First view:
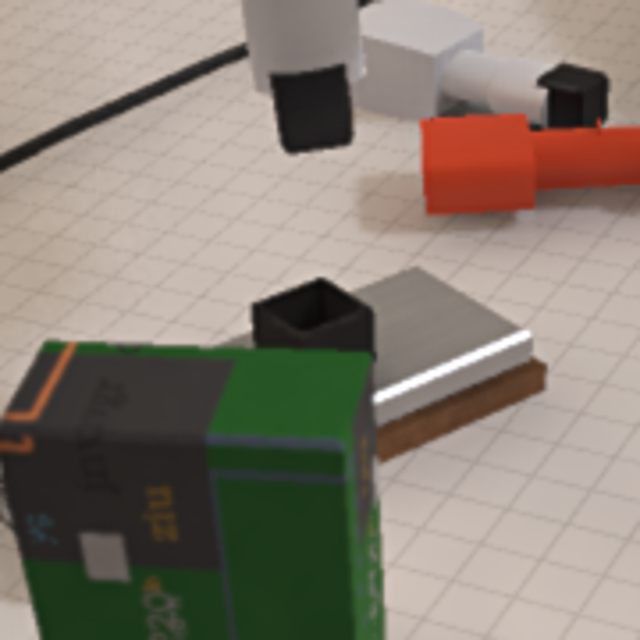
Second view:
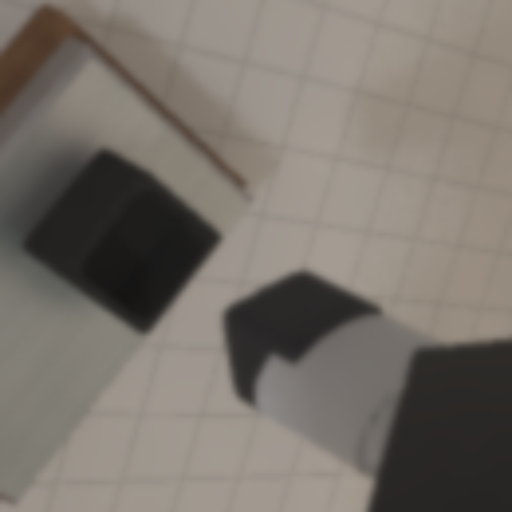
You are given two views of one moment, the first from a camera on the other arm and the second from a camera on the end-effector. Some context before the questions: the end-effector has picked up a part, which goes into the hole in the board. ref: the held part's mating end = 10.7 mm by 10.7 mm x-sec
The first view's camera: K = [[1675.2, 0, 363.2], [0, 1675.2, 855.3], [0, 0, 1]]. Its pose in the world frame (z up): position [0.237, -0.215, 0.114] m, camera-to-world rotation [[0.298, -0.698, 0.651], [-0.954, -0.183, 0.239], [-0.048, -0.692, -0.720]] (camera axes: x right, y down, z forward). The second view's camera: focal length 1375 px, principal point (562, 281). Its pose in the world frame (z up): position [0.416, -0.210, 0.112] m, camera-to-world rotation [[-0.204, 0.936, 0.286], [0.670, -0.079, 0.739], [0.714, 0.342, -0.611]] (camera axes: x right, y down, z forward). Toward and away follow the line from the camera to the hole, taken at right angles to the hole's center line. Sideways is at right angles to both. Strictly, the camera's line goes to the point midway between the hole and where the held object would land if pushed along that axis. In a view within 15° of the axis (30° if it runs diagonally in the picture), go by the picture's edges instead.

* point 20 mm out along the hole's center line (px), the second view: (249, 320)
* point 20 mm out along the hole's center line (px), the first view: (302, 181)
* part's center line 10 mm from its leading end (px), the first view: (307, 66)
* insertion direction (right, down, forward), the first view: [0.05, 0.69, 0.72]

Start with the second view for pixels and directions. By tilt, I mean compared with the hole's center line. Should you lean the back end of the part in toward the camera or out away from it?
toward
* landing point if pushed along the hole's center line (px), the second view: (117, 237)
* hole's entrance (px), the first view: (311, 306)
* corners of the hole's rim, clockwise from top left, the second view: (146, 183), (213, 241), (147, 325), (74, 271)
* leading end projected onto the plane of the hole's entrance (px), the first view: (330, 316)

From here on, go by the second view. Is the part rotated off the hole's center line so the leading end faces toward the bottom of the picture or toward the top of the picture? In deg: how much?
down, 2°
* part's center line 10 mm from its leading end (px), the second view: (336, 368)
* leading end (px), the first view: (318, 137)

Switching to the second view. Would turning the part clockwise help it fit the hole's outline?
No.

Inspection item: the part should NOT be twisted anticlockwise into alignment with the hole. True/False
False

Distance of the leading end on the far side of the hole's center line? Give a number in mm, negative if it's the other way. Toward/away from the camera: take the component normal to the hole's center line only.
-4.6

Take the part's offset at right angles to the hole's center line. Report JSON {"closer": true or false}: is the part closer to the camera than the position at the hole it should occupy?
{"closer": true}
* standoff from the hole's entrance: 27.9 mm
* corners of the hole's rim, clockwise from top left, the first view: (258, 304), (321, 279), (365, 308), (301, 333)
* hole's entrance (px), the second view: (146, 255)
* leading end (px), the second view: (266, 330)
